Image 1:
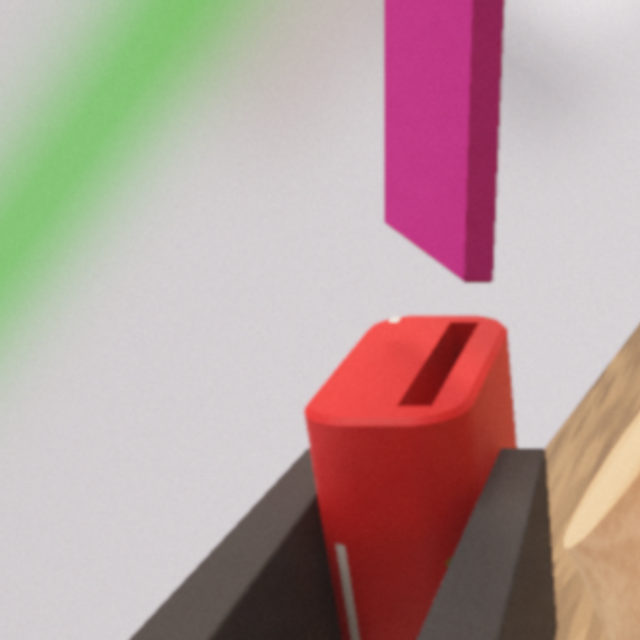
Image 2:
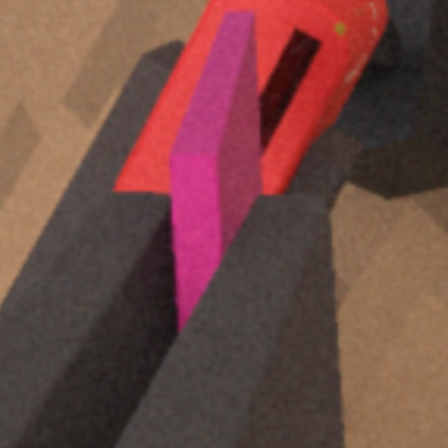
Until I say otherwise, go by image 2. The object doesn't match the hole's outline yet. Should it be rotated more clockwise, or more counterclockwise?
It should be rotated more clockwise.
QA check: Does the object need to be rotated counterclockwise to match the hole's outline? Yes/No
No
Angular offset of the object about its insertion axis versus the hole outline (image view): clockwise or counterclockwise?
counterclockwise
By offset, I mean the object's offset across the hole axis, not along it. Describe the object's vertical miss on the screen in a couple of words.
Too far up
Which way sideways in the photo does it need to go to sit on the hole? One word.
left
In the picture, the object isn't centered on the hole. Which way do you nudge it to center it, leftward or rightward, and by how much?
Leftward, 1.1 mm
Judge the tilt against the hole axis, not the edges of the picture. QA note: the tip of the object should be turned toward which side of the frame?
Right
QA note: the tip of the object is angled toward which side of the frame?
Left
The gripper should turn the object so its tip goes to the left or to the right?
So the tip goes to the right.
